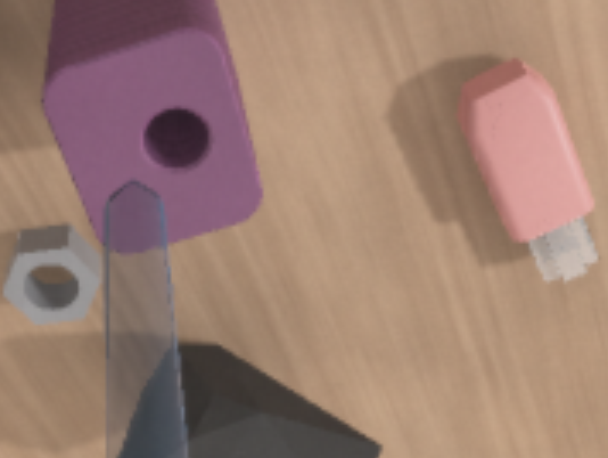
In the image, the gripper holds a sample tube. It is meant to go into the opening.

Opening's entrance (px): [176, 140]
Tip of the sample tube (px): [133, 186]
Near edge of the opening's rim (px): [174, 110]
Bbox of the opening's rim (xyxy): [143, 110, 208, 170]
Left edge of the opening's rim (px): [143, 143]
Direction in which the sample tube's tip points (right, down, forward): [-0.01, -0.61, 0.79]
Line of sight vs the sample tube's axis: 28 degrees
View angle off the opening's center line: 27 degrees
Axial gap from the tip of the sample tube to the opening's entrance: 14 mm
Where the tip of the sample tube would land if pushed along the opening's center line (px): [132, 142]
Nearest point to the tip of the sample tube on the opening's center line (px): [180, 184]
